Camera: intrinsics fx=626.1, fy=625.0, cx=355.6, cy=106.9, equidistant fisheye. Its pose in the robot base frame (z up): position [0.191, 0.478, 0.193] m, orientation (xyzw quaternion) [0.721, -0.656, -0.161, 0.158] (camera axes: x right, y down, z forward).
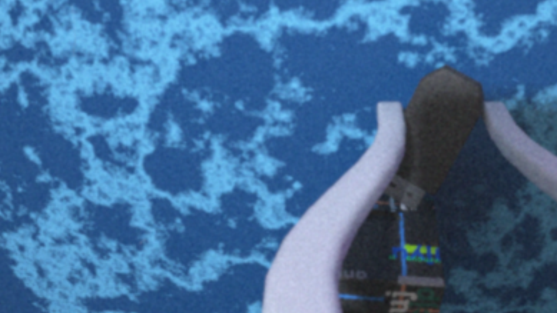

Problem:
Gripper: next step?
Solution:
Tilt the held HDMI connector's back end 18.1 degrees to the left and 6.0 degrees toward the viewer, pivoting on its tip. Turn it 19.5 degrees anticlockwise, as seen from its back end. Move the held HDMI connector 5 mm to the left and 1 mm toward the viewer. Then slide it straight in.

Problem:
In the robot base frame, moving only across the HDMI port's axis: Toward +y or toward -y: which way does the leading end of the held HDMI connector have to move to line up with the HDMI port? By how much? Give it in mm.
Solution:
5 mm +y

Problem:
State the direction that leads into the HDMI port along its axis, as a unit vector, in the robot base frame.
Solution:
[-1.00, 0.00, 0.00]

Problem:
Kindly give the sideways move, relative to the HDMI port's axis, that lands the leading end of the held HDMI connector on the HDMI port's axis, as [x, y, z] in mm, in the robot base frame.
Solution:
[0.0, 5.1, 0.7]

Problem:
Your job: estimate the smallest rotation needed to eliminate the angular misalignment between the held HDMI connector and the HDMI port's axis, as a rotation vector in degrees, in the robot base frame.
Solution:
[0, -4, 19]
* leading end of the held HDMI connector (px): [397, 197]
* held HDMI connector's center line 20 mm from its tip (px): [424, 146]
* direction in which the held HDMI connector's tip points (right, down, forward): [-0.40, 0.85, 0.35]
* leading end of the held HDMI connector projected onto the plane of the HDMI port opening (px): [394, 214]
